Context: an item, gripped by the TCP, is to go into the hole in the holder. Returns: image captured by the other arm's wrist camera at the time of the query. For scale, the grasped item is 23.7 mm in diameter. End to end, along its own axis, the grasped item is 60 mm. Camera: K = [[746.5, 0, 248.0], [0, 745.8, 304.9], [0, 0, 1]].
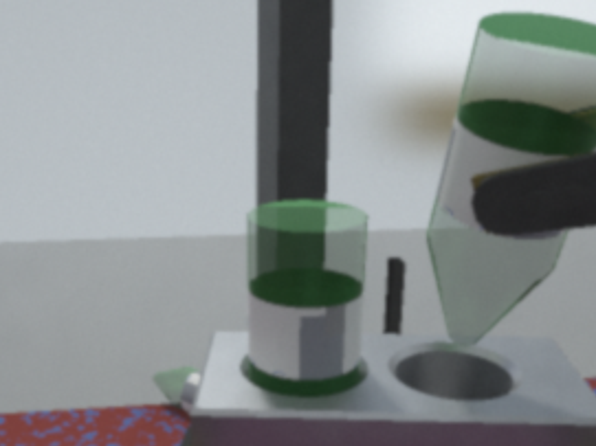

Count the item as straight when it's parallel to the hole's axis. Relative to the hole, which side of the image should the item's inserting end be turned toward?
Right

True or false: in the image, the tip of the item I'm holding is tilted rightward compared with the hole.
False

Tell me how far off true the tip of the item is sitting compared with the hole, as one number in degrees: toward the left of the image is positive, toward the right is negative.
8°

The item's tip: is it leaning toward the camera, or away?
away

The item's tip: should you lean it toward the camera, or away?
toward

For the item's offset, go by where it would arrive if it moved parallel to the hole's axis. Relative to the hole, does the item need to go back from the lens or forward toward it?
Back from the lens, 3 mm.

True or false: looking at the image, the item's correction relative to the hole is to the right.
False

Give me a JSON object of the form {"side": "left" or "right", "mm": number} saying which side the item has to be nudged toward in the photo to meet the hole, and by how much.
{"side": "left", "mm": 1}
